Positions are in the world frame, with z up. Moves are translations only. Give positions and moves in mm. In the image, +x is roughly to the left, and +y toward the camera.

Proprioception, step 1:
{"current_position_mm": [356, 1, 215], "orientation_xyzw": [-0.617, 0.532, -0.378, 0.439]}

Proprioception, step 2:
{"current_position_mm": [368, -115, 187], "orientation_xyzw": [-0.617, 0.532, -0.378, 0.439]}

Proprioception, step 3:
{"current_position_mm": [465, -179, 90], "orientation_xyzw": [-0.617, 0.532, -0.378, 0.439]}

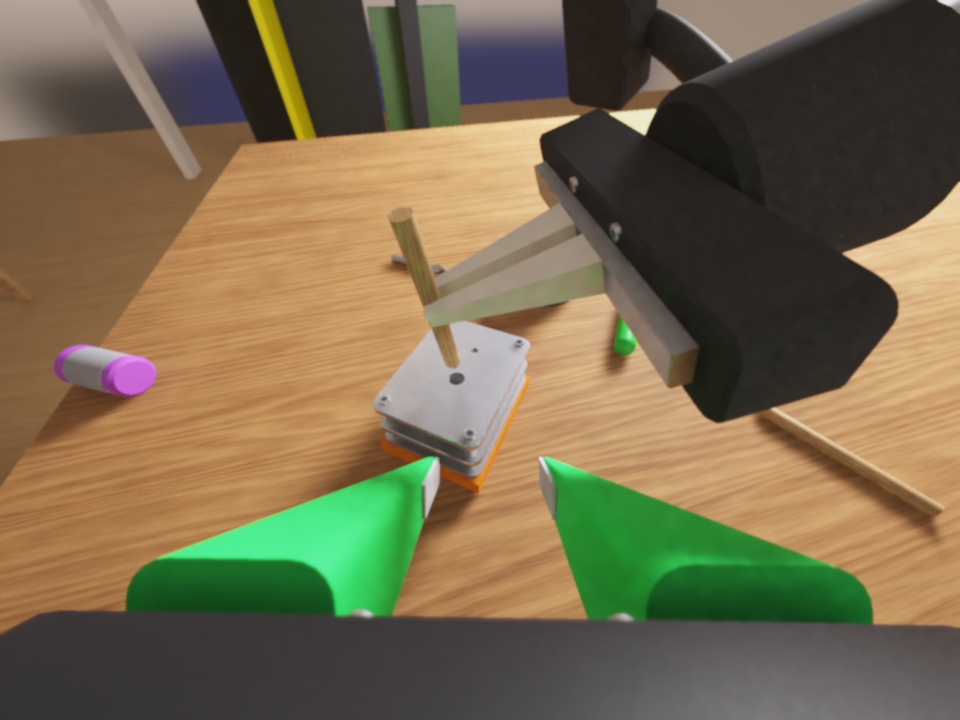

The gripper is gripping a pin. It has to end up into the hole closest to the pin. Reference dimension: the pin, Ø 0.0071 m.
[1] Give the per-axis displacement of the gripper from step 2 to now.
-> [97, -64, -97]

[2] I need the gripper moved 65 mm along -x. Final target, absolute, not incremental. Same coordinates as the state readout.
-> [400, -179, 90]

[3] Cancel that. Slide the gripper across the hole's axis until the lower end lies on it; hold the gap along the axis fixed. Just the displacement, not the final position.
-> [0, -1, 0]
